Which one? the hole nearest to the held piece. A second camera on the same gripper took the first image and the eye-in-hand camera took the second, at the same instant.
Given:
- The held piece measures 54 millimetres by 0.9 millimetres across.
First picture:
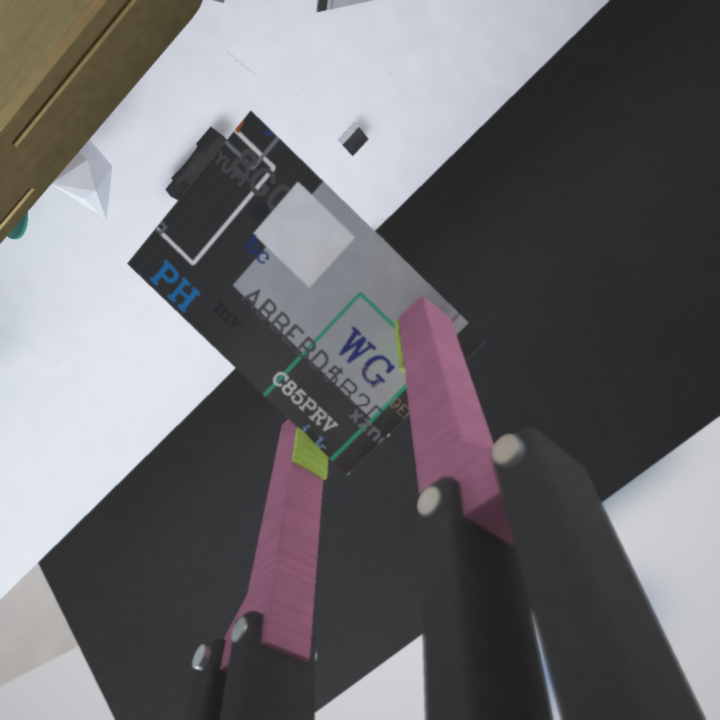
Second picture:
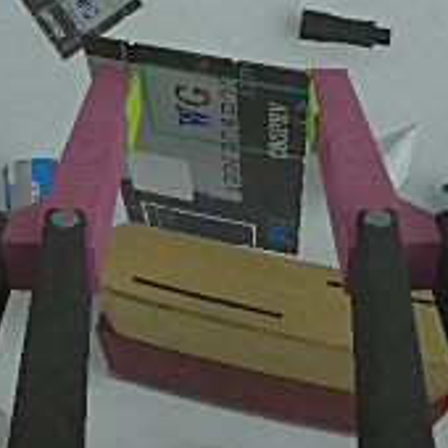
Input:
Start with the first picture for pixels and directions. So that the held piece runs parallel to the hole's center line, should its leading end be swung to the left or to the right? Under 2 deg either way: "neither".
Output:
Right
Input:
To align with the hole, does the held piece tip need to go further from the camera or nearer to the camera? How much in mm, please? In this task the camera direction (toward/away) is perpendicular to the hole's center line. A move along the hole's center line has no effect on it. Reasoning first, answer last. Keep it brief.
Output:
The first picture: leading end at (186, 189), hole at (76, 68)
The second picture: leading end at (211, 238), hole at (206, 297)
Let g be the gap along the axis, d the offset away from the first picture's camera, and s the offset to the right in the first picture
s ≈ -0.1 mm
In the first picture it looks 34.8 mm out along the axis: 0.8 g + 0.59 d = 34.8
In the second picture it looks 18.7 mm out along the axis: 0.4 g + 0.81 d + 0.43 s = 18.7
Solving: g = 41.6 mm, d = 2.6 mm
Answer: Nearer, 2.6 mm
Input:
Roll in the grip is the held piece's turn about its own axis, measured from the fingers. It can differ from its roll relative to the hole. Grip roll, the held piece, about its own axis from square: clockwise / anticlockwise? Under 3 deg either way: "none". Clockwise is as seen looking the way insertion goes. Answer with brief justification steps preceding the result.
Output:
Across its leading end, its midline runs from (130, 259) to (247, 114)
Square in the fingers, that would run from (144, 258) to (236, 109)
So it's rolled about 15° clockwise
Answer: Clockwise
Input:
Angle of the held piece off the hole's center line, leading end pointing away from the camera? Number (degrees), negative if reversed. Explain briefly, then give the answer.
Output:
If it were straight, the held piece would be seen about 67° from end-on
It's seen about 66° from end-on
Its tail end leans 67 - 66 = 1° nearer to the camera, so its leading end points further from the camera
Answer: +1
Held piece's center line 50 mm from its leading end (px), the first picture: (319, 318)
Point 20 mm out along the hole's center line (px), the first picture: (129, 125)
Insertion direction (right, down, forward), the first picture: [-0.67, -0.74, -0.03]
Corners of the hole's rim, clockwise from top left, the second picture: (136, 277), (280, 313), (279, 316), (134, 280)
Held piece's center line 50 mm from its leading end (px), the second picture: (201, 146)
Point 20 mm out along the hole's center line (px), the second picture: (206, 274)
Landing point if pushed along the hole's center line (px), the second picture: (211, 291)
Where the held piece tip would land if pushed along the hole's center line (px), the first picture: (81, 75)
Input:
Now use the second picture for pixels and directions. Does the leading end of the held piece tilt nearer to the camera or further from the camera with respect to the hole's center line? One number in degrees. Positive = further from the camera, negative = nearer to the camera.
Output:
-1
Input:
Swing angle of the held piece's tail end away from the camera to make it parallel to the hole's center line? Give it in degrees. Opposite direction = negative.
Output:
-1
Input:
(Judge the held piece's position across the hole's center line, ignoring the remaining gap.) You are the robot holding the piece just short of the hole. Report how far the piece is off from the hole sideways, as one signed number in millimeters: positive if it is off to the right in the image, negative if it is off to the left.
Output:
+1.5 mm
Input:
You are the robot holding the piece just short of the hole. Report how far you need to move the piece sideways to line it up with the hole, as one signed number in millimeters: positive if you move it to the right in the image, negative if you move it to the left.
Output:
-1.5 mm
